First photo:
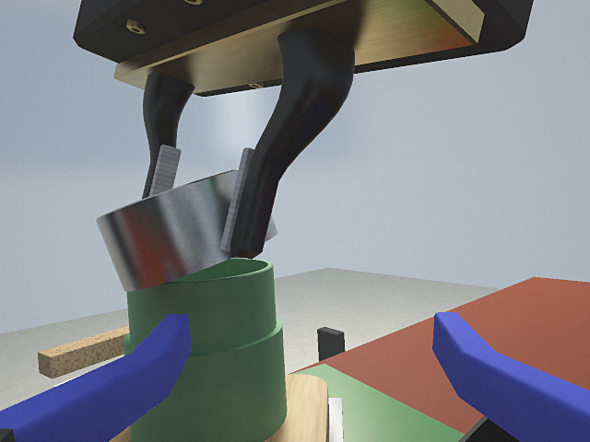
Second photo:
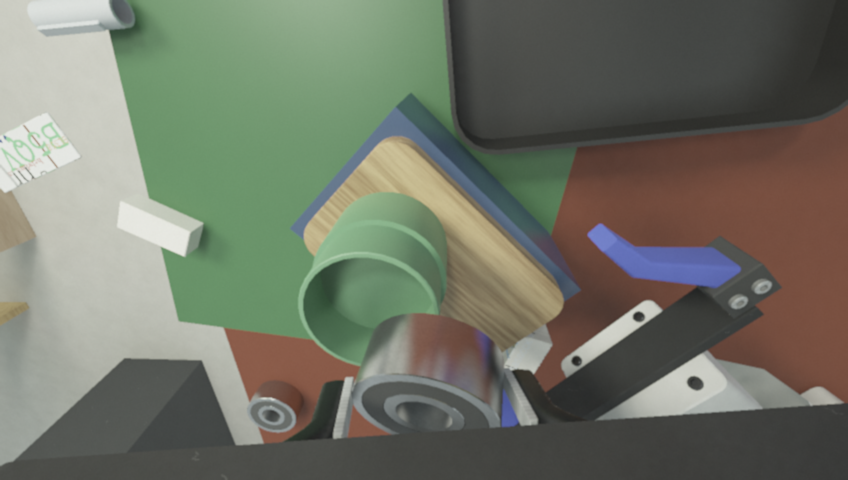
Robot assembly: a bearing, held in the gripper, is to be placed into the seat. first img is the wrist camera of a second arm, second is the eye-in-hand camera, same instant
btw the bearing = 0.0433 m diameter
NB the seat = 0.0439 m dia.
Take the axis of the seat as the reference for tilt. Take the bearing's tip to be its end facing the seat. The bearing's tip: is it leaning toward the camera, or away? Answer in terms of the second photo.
toward
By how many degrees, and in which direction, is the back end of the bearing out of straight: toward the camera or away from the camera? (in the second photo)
16°, away from the camera
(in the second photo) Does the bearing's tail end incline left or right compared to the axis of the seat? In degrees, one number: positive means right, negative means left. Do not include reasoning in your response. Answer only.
-6
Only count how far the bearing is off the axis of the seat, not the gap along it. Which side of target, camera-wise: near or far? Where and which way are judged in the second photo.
Far.
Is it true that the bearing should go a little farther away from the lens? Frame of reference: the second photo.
No
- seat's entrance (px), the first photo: (201, 268)
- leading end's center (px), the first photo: (203, 258)
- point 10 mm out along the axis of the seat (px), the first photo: (199, 238)
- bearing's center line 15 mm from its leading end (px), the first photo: (184, 207)
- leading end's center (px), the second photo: (435, 356)
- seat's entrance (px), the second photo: (368, 315)
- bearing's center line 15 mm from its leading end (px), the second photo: (426, 401)
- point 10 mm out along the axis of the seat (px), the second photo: (361, 336)
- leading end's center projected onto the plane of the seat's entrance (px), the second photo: (435, 342)
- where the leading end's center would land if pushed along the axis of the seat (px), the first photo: (205, 281)
